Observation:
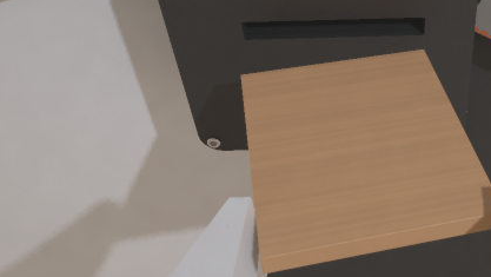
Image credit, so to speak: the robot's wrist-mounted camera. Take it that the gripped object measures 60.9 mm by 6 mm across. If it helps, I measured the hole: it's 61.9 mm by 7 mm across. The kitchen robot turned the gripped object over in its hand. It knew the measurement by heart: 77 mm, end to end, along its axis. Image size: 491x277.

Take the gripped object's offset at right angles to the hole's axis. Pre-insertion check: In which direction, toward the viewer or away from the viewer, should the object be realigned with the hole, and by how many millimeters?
Toward the viewer, 6 mm

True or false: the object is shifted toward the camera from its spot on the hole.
False

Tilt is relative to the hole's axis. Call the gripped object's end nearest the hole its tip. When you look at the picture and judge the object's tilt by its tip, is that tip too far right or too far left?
The tip is too far left.

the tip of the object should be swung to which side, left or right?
right

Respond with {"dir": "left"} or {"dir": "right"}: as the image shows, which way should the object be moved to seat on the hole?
{"dir": "left"}

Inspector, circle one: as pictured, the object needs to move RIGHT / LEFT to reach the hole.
Left

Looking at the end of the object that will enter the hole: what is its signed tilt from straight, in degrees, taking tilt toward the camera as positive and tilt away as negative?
-3.2°

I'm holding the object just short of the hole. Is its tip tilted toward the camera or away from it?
Away from the camera.
